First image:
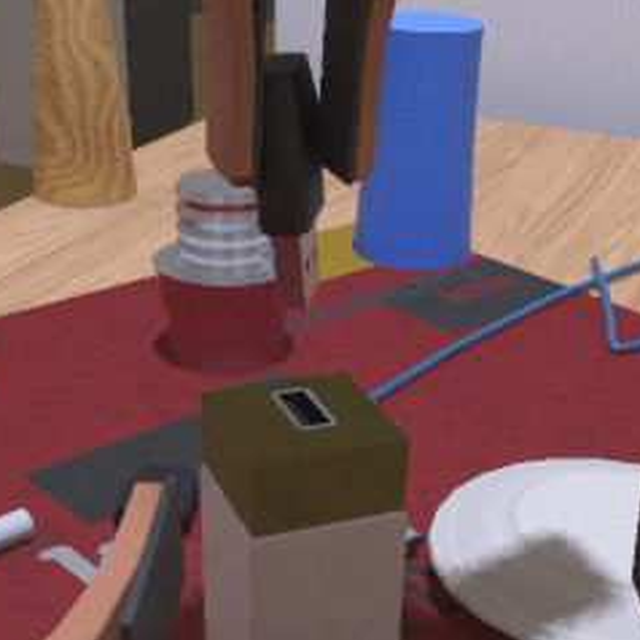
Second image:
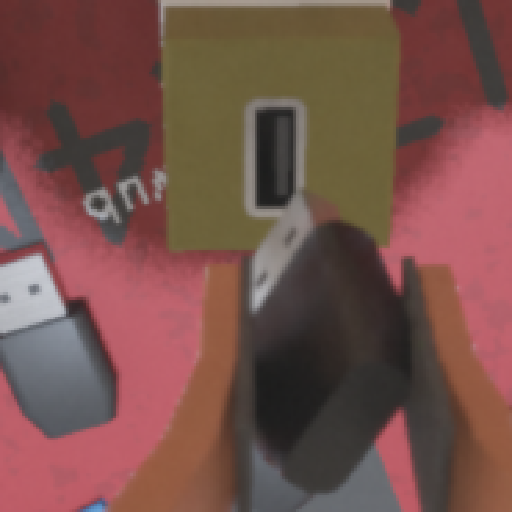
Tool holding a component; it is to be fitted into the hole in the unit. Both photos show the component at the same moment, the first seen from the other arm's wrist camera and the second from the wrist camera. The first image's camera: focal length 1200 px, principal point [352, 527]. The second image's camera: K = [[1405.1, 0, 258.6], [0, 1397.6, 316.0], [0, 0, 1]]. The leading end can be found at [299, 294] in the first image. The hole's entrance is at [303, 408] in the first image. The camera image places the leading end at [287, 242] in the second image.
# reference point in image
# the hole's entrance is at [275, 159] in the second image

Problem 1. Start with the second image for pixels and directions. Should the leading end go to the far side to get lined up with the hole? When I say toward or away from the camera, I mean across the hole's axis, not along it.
No
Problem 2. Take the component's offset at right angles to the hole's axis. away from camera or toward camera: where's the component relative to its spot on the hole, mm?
away from camera, 1.6 mm
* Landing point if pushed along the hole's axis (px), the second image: [278, 172]
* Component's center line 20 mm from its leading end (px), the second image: [318, 341]
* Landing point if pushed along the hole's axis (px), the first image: [297, 404]
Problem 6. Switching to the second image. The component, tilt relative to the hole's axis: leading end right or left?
Left
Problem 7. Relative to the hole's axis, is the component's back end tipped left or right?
Right
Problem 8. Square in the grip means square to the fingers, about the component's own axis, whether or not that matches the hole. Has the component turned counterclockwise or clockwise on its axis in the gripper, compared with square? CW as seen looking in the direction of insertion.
Clockwise
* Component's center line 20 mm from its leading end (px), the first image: [288, 164]
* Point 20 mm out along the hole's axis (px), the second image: [284, 232]
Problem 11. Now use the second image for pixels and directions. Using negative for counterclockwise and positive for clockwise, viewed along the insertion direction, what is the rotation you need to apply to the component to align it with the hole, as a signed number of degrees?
-31°
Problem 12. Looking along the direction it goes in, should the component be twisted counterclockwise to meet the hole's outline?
Yes.
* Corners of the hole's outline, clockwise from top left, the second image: [253, 108], [296, 107], [295, 208], [254, 209]
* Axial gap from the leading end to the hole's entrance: 18.9 mm
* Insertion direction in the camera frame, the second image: [-0.04, -0.47, 0.88]
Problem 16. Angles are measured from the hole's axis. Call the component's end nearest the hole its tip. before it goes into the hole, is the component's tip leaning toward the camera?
yes
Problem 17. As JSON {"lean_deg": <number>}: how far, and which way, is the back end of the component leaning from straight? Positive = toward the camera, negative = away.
{"lean_deg": -2}
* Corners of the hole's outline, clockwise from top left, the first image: [276, 394], [303, 390], [331, 422], [303, 427]
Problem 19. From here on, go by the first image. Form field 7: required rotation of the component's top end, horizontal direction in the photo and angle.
Right, 5°
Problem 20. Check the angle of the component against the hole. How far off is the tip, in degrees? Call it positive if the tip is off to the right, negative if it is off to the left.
+5°
